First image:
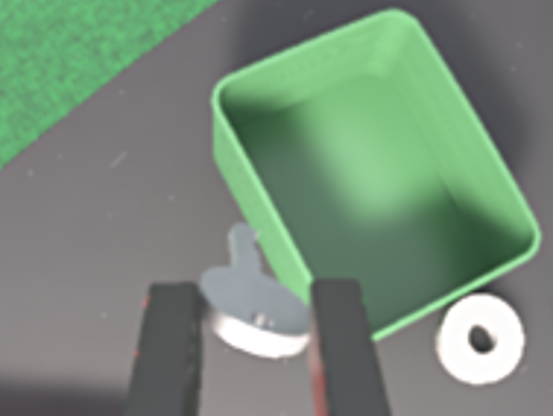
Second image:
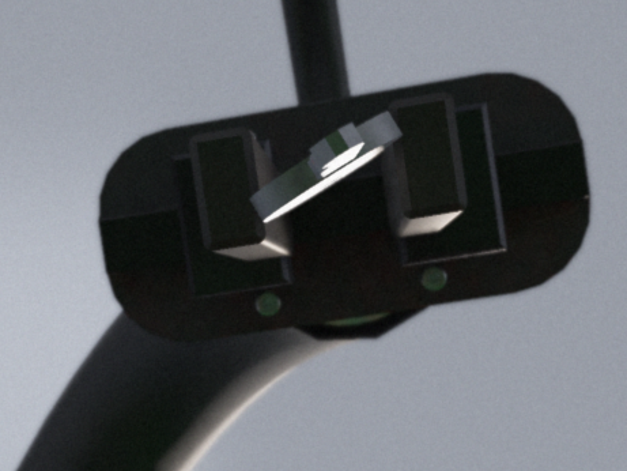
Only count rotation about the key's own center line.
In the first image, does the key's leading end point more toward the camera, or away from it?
Away

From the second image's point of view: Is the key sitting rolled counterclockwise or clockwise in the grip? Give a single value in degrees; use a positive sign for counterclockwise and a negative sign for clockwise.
23.0

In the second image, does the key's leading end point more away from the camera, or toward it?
Toward
